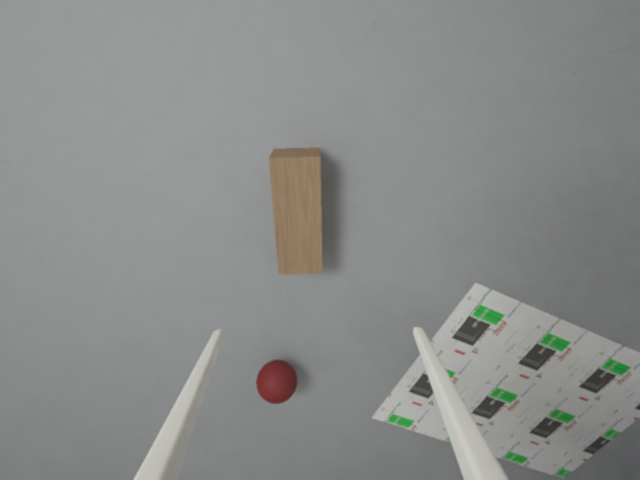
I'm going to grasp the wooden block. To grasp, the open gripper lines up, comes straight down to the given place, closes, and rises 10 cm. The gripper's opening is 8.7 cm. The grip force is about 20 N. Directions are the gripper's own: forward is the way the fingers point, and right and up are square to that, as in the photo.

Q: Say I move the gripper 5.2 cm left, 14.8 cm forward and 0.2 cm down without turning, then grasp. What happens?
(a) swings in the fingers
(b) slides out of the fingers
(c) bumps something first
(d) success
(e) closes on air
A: c
